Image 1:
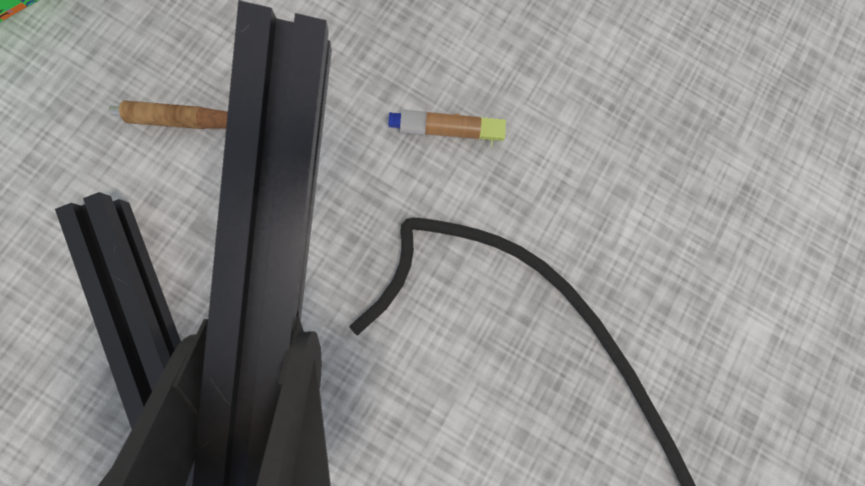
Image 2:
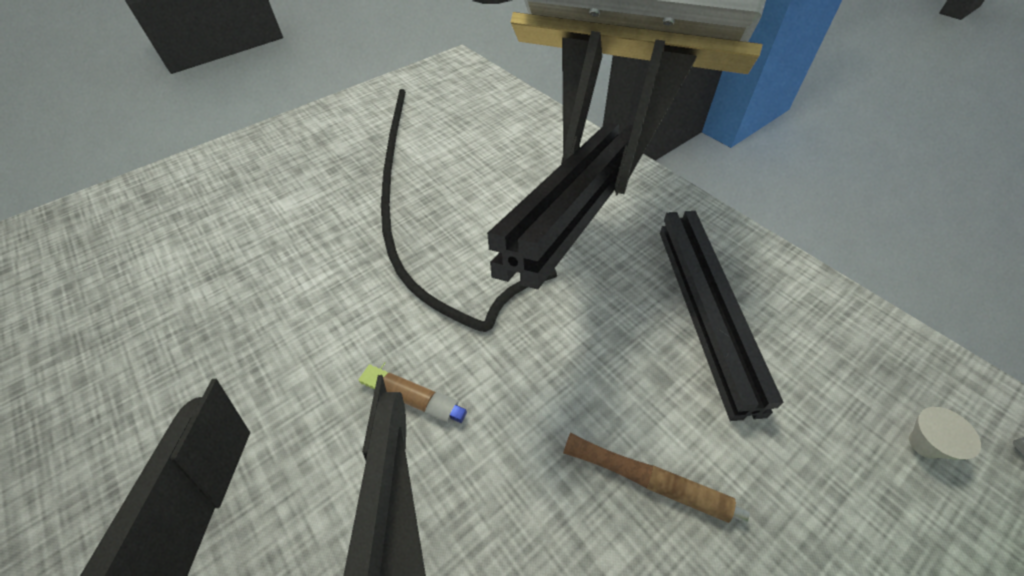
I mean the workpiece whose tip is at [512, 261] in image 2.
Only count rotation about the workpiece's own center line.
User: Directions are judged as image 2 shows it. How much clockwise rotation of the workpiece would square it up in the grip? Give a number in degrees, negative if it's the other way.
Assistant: 7.2

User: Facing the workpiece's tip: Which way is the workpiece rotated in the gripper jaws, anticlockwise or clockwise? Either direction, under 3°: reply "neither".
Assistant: Anticlockwise
